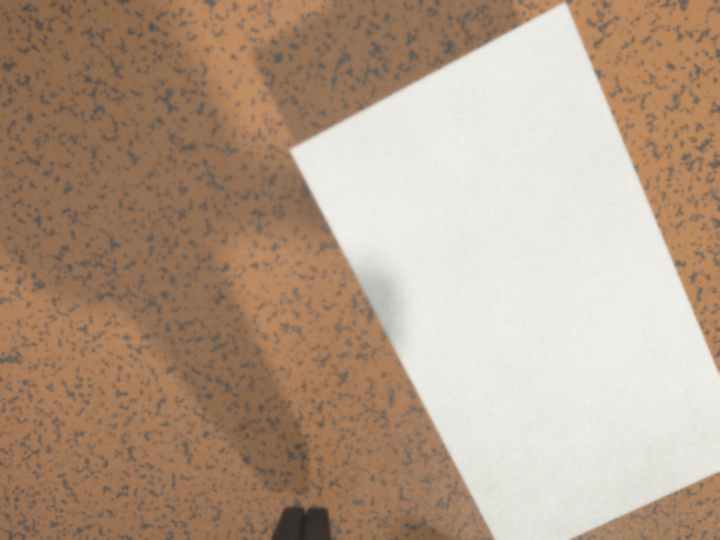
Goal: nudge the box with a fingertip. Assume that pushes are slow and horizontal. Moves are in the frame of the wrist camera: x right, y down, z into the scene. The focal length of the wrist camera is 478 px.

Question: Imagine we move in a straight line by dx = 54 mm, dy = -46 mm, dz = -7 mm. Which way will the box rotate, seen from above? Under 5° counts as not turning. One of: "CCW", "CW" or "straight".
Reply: CCW
